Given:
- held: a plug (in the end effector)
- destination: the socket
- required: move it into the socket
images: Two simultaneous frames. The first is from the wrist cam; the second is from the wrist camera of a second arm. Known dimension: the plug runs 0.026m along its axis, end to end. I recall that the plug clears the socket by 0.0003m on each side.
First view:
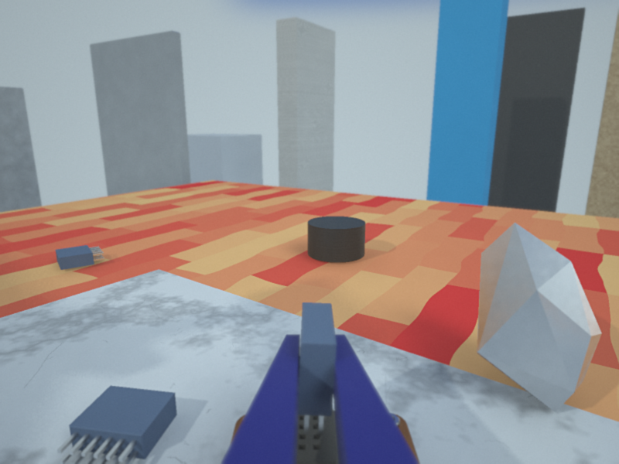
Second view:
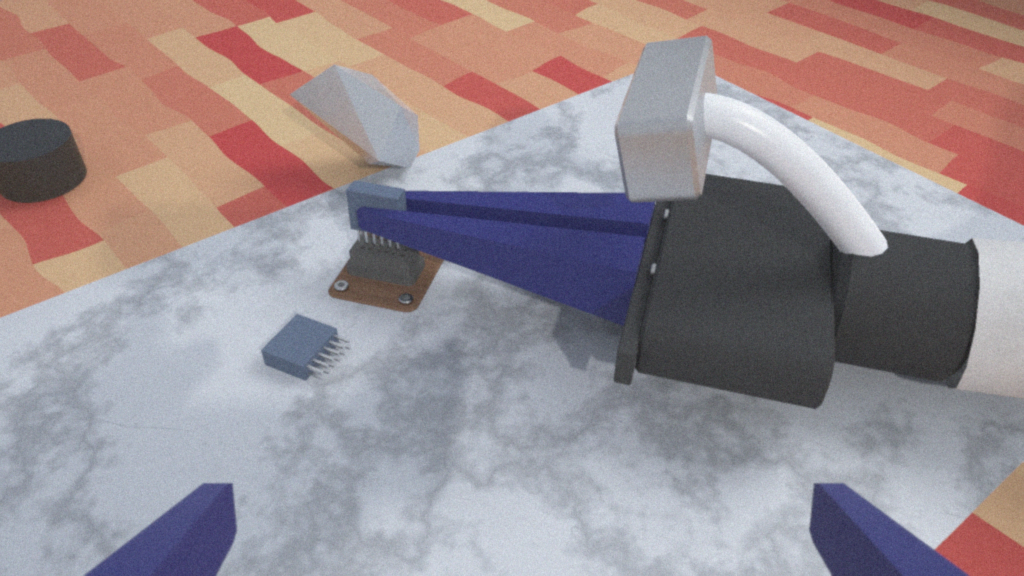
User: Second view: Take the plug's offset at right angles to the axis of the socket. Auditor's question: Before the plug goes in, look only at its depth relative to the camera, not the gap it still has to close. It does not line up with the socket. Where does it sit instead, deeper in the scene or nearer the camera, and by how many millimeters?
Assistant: Deeper in the scene, 1.4 mm

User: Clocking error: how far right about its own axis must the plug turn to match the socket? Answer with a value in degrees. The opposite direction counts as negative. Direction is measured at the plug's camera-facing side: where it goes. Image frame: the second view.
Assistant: 0.0

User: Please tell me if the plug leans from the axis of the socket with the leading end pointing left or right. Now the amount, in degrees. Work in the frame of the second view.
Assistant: Left, 1.3°

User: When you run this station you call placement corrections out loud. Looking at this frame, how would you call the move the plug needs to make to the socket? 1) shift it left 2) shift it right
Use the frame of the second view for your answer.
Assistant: 2

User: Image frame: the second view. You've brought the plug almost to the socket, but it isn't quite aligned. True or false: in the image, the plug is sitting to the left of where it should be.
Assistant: True

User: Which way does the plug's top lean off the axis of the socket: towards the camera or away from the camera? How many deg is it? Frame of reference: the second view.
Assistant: Away, 2.2°

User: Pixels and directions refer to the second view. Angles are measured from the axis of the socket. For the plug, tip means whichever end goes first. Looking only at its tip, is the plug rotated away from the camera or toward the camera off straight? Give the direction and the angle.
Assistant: Toward the camera, 2.2°
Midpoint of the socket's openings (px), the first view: (309, 421)
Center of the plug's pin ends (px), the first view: (312, 409)
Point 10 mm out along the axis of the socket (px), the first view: (309, 388)
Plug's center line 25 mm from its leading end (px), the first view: (317, 323)
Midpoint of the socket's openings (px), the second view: (383, 248)
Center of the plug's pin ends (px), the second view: (380, 241)
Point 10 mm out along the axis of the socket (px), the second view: (381, 229)
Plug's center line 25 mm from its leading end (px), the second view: (375, 190)
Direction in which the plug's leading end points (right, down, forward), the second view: [-0.02, 0.78, 0.63]
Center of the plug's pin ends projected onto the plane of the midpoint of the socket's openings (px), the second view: (381, 246)
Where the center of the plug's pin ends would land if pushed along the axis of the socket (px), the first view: (312, 418)
